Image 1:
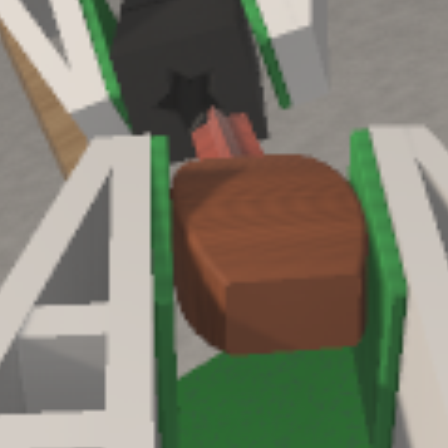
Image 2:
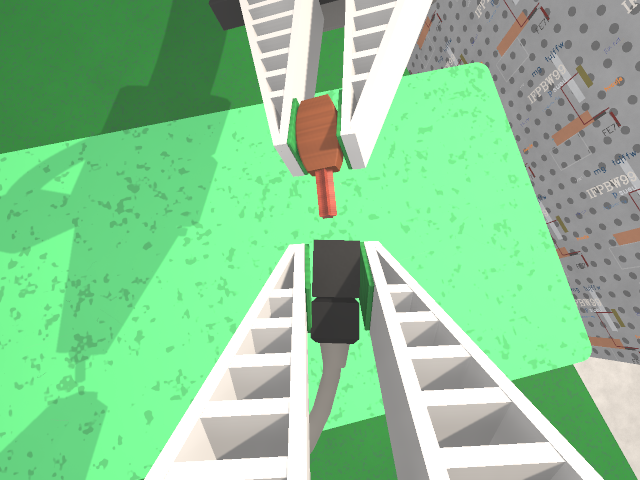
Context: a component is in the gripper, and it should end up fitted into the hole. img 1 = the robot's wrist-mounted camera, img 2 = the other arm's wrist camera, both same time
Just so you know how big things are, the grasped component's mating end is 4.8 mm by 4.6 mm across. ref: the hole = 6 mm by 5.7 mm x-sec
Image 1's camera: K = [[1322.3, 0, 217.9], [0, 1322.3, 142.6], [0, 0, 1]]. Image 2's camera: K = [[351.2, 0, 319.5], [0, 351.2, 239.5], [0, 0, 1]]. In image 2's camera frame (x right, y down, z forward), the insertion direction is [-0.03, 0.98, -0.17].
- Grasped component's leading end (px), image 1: [220, 130]
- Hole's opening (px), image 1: [190, 98]
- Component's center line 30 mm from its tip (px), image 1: [282, 286]
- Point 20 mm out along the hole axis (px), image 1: [187, 189]
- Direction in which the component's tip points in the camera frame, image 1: [-0.13, -0.33, 0.94]
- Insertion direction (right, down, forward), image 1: [-0.01, -0.37, 0.93]
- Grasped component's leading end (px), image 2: [328, 216]
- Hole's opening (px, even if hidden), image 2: [336, 243]
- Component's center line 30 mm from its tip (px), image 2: [317, 114]
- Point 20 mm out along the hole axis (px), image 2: [338, 171]
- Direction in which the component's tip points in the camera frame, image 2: [0.09, 0.98, -0.17]
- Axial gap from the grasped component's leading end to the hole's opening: 7 mm
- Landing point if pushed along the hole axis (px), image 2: [327, 244]
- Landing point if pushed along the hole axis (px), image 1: [219, 100]
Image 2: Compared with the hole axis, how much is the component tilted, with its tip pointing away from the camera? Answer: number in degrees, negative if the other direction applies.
0
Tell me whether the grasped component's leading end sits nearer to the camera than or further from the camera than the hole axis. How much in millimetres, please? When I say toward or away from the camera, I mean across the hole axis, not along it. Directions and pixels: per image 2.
Further, 1 mm
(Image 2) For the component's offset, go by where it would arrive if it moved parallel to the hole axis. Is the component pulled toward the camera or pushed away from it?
pushed
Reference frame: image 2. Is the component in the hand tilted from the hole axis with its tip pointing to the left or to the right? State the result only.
Right
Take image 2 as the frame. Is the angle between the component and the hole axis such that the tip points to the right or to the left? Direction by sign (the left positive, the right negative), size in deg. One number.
-7
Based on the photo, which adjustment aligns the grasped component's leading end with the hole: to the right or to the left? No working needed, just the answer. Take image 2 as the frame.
Right
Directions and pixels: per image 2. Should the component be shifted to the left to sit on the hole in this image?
No
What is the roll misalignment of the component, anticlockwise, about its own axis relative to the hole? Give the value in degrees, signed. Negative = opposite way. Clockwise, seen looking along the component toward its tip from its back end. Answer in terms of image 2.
-15
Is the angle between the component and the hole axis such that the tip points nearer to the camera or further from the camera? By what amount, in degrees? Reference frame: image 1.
Further, 2°
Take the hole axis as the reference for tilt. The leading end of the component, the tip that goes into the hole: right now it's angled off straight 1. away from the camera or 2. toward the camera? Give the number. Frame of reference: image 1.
1
